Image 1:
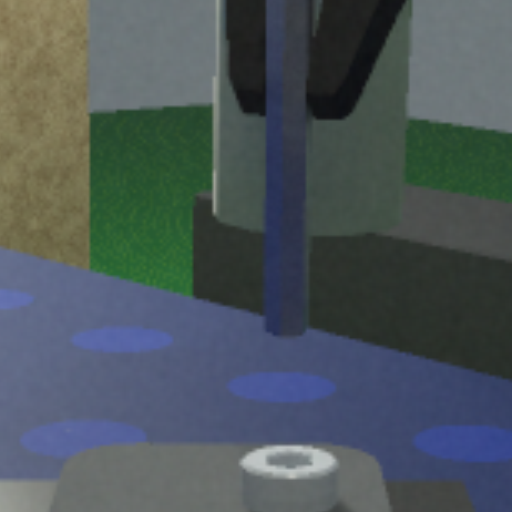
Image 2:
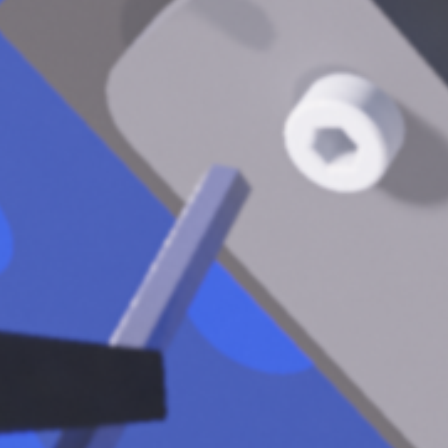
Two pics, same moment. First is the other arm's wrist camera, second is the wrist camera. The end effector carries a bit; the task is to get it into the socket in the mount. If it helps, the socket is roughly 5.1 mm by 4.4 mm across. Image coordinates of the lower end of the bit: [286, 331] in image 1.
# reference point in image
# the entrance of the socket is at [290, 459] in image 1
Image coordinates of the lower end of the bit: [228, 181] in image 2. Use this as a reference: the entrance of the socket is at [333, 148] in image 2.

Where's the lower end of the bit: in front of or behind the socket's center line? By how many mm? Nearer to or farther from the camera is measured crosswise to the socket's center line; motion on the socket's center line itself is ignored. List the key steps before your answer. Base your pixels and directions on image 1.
Image 1: tip at [286, 331], socket at [290, 459]
Image 2: tip at [228, 181], socket at [333, 148]
Let g be the gap along the axis, d the offset away from image 1's camera, and s the offset to the right in image 1
s ≈ -0.7 mm
In image 1 it looks 13.4 mm out along the axis: 0.95 g + 0.32 d = 13.4
In image 2 it looks -5.9 mm across the axis (right is positive): -0.95 d + 0.32 s = -5.9
Solving: g = 12.1 mm, d = 6.0 mm
=> 6.0 mm behind
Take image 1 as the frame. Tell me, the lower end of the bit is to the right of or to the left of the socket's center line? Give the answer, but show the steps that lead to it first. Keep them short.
Tip at [286, 331], socket at [290, 459]
Gap along the axis ≈ 12.1 mm
Pushed straight in, it lands at [283, 441]
Its miss has a component of 6.7 px to the left
Scale that way ≈ 9.64 px/mm
Offset = 6.7 / 9.64 = 0.7 mm
=> Left
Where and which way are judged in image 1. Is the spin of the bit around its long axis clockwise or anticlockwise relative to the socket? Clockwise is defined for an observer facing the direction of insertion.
Clockwise
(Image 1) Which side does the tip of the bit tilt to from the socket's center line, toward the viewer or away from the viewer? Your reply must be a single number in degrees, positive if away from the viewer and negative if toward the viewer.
7
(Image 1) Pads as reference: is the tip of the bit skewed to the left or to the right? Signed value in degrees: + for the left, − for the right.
2
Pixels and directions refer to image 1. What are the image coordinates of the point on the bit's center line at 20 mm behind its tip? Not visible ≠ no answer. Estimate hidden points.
[288, 145]
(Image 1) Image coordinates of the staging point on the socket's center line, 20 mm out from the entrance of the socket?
[295, 269]
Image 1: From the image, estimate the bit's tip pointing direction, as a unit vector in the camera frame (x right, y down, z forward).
[-0.05, 0.94, 0.34]
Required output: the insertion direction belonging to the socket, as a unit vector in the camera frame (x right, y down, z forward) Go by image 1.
[-0.05, 0.97, 0.22]
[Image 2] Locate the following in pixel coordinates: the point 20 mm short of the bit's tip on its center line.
[137, 348]
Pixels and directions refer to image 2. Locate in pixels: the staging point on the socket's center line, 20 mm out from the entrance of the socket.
[237, 283]
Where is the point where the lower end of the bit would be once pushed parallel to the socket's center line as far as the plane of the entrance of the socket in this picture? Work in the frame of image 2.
[287, 103]
